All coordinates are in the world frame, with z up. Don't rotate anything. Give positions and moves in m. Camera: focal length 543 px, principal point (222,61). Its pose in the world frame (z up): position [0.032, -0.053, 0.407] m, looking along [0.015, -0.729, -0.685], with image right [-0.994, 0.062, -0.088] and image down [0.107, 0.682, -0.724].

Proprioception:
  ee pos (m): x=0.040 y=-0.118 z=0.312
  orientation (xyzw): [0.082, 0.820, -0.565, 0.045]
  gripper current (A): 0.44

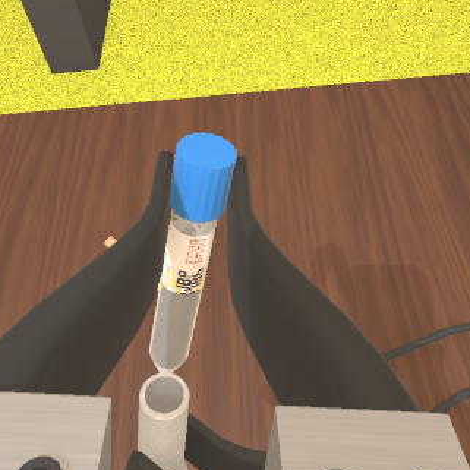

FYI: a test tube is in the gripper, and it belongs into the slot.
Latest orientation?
[0.082, 0.820, -0.565, 0.045]
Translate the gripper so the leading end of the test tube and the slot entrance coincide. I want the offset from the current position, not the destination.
x=0.002 y=0.002 z=-0.011
